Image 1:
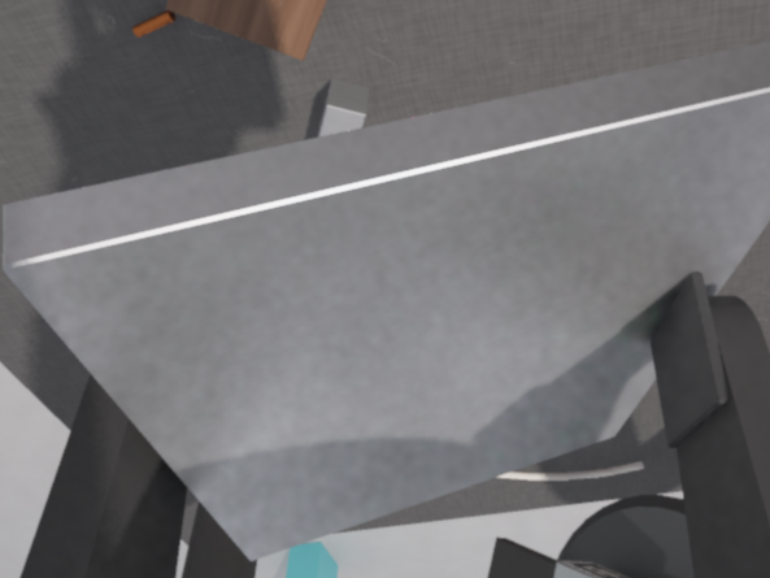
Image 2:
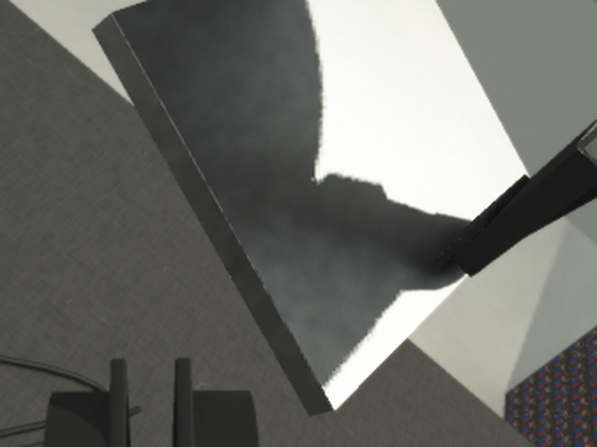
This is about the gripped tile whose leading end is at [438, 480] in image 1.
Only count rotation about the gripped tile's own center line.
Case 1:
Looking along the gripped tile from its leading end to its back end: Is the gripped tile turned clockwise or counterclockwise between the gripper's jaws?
Clockwise

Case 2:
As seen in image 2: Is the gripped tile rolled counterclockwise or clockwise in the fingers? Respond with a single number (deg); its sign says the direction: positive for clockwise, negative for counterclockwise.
18.2

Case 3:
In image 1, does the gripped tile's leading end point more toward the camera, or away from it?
Away
